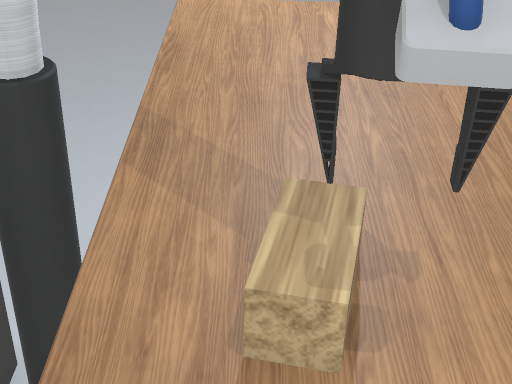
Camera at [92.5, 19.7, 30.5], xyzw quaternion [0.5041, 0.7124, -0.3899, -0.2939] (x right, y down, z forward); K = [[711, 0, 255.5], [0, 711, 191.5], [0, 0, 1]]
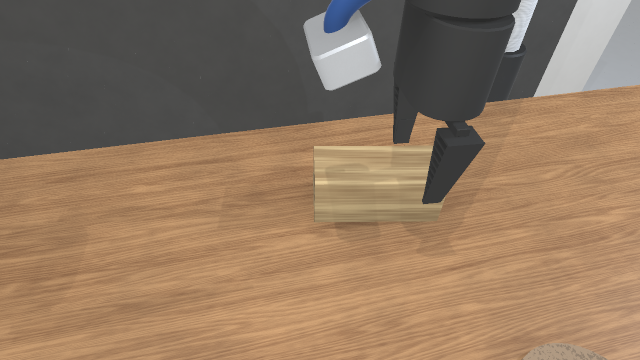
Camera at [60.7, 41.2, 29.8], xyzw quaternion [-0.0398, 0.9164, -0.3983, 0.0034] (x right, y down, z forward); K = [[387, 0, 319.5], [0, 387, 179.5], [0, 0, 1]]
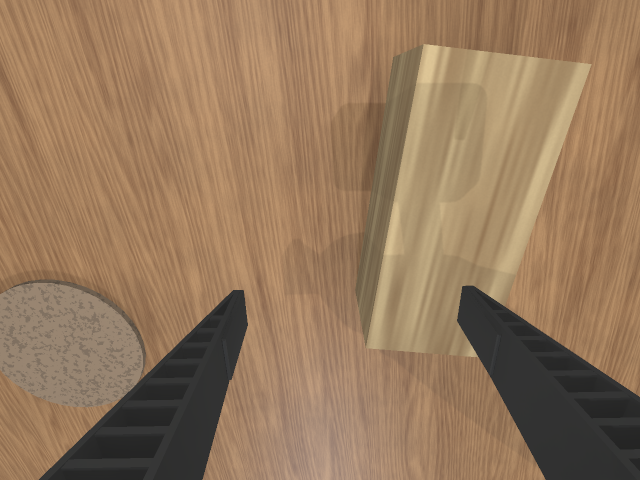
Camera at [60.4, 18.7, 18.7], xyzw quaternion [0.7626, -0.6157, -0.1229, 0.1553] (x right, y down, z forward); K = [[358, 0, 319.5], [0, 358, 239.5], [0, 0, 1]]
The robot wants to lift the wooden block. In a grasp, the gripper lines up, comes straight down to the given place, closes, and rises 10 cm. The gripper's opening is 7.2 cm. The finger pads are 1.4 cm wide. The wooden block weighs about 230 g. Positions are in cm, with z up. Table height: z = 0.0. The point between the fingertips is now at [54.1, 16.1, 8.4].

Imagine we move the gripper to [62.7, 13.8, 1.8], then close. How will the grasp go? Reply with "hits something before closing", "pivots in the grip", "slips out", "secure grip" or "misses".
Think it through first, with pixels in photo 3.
Open fingertips: [357, 59] and [528, 55]
Their height above the table: 1.8 cm
Way in: a finger hits the wooden block at [579, 69].
Answer: hits something before closing

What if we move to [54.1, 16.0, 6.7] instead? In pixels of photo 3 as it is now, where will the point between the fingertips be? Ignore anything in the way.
[351, 280]

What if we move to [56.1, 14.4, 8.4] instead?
[422, 262]
